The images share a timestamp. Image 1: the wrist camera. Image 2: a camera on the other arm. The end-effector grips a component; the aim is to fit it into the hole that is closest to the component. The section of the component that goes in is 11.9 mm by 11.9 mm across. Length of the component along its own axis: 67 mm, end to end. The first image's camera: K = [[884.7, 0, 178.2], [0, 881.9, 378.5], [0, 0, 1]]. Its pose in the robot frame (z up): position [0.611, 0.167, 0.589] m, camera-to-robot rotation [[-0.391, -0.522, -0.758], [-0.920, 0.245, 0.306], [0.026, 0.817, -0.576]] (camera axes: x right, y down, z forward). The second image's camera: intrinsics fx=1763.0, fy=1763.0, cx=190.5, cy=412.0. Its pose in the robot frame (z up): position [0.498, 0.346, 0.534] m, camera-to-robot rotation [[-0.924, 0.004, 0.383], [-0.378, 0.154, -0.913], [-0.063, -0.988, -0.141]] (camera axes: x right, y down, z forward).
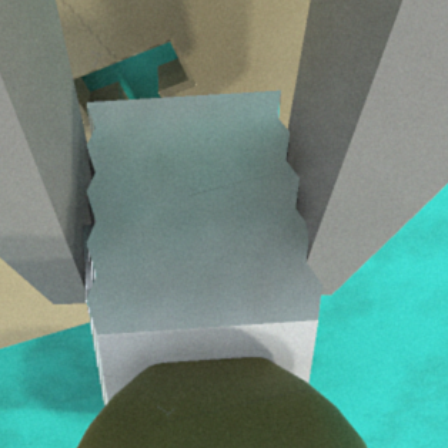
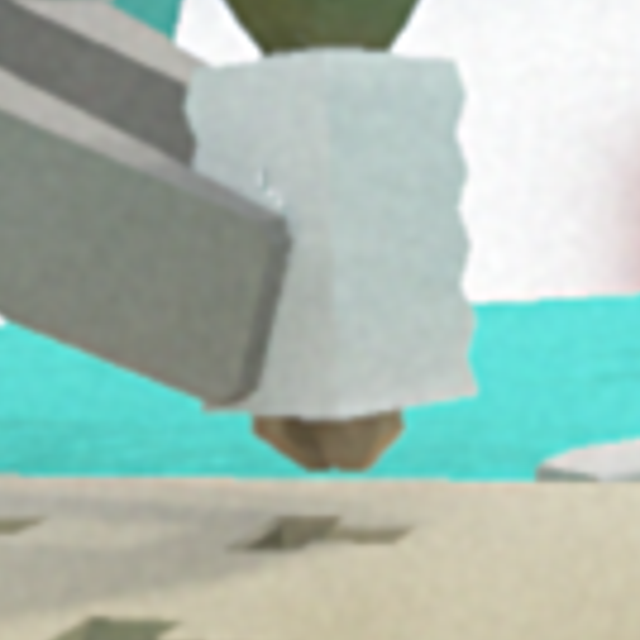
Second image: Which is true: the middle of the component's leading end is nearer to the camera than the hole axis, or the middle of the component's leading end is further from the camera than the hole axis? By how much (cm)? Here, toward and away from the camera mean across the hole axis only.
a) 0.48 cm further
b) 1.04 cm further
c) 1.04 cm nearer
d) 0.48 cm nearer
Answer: a
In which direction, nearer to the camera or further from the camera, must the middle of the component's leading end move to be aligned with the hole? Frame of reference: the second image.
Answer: nearer
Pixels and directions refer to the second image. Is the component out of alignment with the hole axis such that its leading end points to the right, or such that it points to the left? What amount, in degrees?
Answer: left, 1 deg
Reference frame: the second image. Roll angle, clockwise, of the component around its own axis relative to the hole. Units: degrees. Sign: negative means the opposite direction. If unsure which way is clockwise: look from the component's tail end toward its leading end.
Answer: 21
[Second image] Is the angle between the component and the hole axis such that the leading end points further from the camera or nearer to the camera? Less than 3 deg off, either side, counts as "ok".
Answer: ok
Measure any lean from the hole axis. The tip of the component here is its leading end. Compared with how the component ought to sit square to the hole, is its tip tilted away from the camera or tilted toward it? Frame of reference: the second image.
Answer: Toward it
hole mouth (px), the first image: (141, 109)
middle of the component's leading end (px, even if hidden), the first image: (182, 122)
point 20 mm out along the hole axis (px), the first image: (141, 225)
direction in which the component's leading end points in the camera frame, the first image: [-0.06, -0.81, 0.59]
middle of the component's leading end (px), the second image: (343, 470)
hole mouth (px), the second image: (326, 534)
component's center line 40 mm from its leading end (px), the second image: (325, 35)
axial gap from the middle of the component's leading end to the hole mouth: 0.49 cm
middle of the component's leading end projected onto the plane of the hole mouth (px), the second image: (345, 522)
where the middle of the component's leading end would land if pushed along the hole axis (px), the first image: (181, 96)
